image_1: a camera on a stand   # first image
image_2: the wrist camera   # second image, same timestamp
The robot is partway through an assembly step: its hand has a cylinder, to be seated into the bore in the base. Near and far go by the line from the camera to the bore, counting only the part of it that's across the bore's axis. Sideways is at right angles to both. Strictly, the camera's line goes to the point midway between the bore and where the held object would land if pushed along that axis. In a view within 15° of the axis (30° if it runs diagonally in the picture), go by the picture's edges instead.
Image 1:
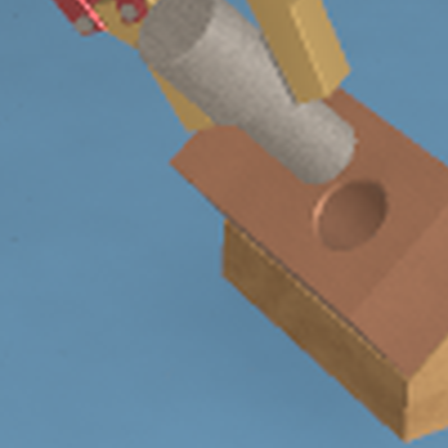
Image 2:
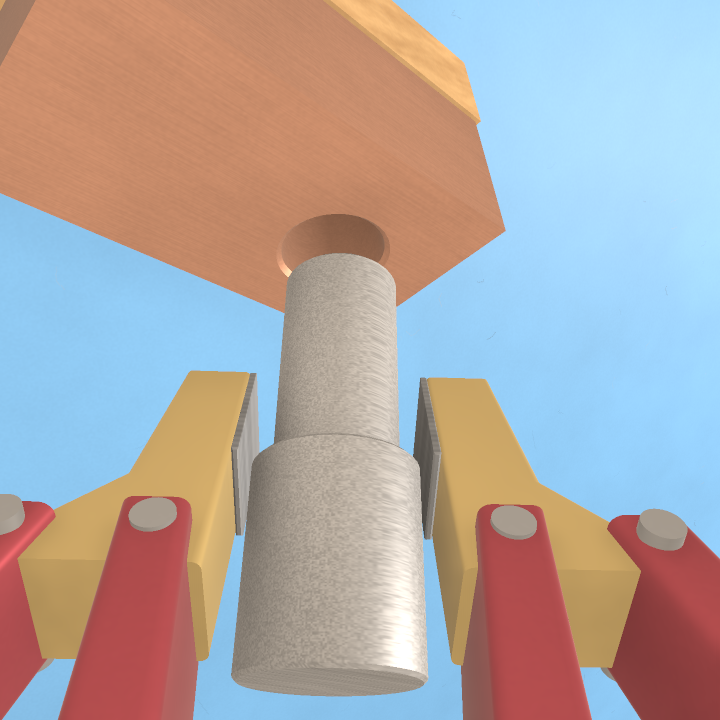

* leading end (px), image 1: [327, 154]
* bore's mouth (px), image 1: [350, 213]
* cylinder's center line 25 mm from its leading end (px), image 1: [267, 102]
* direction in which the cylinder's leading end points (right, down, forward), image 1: [0.65, 0.59, 0.47]
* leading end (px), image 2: [341, 284]
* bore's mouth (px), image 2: [333, 254]
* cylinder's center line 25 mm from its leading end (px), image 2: [337, 415]
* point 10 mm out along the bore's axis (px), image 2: [338, 296]
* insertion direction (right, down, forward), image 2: [-0.10, -0.84, 0.53]
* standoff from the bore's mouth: 14.0 mm
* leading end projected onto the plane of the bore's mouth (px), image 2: [334, 222]
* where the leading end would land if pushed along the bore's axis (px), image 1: [354, 183]
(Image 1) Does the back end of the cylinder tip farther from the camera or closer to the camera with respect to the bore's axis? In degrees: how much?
4.5° farther
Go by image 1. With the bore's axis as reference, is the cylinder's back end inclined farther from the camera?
yes
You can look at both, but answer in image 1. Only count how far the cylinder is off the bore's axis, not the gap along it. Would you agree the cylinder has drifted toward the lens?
No
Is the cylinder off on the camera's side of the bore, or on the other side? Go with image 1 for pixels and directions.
the other side
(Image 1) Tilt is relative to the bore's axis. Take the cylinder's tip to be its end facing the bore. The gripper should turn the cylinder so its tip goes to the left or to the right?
So the tip goes to the left.
